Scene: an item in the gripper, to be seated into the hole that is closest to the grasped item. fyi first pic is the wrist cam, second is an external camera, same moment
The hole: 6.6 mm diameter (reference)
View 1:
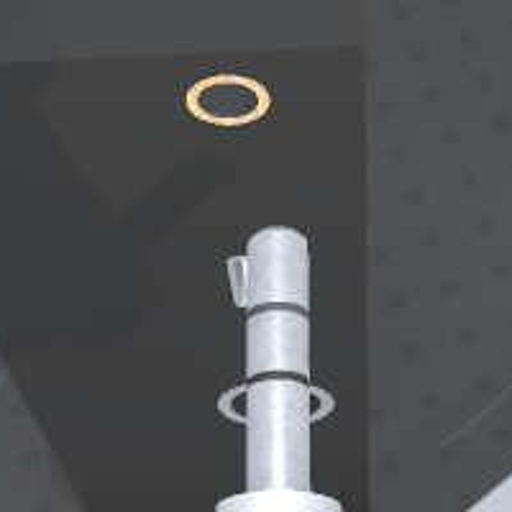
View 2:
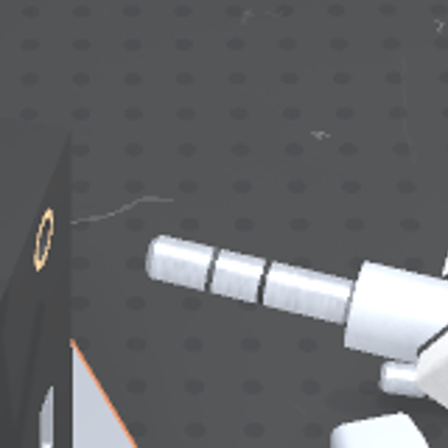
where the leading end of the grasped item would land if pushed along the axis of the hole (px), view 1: (276, 120)
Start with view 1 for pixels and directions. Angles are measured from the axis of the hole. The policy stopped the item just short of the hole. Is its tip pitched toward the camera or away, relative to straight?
Its tip is pitched toward the camera.
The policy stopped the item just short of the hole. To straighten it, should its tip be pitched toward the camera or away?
Its tip should be pitched away from the camera.
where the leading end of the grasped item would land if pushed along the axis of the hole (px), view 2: (53, 236)
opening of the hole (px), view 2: (43, 239)
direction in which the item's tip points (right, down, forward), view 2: [-0.95, -0.23, 0.22]
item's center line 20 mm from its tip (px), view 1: (278, 413)
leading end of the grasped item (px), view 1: (277, 235)
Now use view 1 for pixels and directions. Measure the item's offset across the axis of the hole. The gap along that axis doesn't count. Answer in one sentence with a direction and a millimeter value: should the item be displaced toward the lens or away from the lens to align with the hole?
It should be displaced 4 mm toward the lens.
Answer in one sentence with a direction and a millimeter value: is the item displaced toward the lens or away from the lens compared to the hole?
It is displaced 4 mm away from the lens.
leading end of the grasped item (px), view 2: (149, 254)
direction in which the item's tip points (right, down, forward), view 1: [0.00, -0.95, 0.31]
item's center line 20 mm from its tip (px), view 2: (285, 287)
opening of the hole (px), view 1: (227, 100)
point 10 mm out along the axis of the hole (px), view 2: (111, 252)
